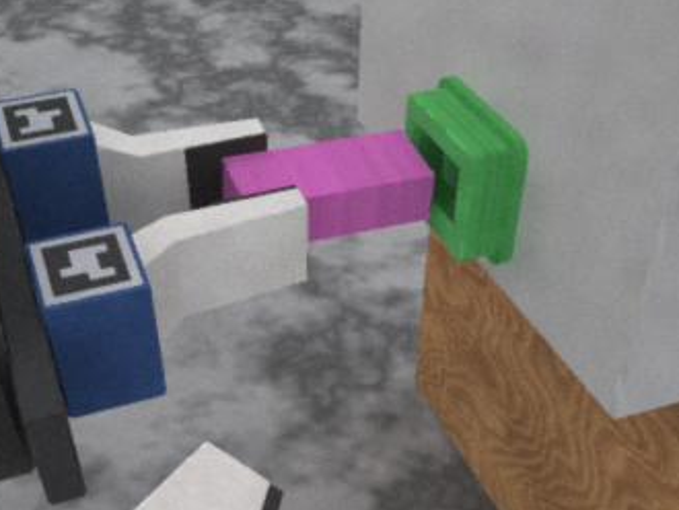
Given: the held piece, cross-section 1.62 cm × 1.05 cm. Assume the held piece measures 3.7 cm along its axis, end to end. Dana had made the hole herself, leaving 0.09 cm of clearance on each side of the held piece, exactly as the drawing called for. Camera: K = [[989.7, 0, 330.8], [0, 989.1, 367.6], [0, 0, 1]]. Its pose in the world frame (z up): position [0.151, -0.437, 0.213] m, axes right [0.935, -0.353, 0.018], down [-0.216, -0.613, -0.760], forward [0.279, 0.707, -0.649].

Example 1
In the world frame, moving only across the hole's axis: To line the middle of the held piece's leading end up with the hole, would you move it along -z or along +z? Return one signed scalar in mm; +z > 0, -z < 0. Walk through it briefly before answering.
Move down in the image ≈ 1.1 mm, along [0.00, -0.53, -0.85]
Move farther from the camera ≈ -5.4 mm, along [0.00, 0.85, -0.53]
z: 1.1 × -0.85 + -5.4 × -0.53 = 1.9 mm
Final answer: 1.9
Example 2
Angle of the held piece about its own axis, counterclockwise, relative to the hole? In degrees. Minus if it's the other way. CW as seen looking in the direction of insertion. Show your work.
Across its tip, its midline runs from [412, 195] to [418, 151]
Matched to the hole, that would run from [413, 196] to [417, 149]
So it's rolled about 6° clockwise
Final answer: -6
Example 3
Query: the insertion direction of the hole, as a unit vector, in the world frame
[1.00, 0.00, 0.00]
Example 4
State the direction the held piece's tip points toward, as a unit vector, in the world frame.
[1.00, 0.00, 0.00]
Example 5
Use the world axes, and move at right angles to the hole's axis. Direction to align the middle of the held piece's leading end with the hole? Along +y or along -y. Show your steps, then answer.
Move down in the image ≈ 1.1 mm, along [0.00, -0.53, -0.85]
Move farther from the camera ≈ -5.4 mm, along [0.00, 0.85, -0.53]
y: 1.1 × -0.53 + -5.4 × 0.85 = -5.2 mm
Final answer: -y
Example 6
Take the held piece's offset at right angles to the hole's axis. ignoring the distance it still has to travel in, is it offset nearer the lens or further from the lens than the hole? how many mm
further from the lens, 5.4 mm
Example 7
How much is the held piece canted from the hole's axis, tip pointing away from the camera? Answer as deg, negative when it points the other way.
0
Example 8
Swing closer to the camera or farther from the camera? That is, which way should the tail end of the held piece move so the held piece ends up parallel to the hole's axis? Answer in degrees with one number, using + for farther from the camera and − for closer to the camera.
0
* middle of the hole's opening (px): [433, 176]
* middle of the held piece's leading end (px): [415, 173]
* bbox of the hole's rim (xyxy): [411, 127, 456, 227]
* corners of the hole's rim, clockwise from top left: [416, 127], [456, 170], [450, 227], [411, 182]
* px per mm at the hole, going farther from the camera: 2.1
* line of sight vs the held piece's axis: 67°
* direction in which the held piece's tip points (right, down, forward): [0.94, -0.22, 0.28]
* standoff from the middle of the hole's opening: 1.3 mm
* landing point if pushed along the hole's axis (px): [421, 172]
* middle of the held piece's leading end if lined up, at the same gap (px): [427, 177]
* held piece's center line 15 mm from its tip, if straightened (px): [344, 186]
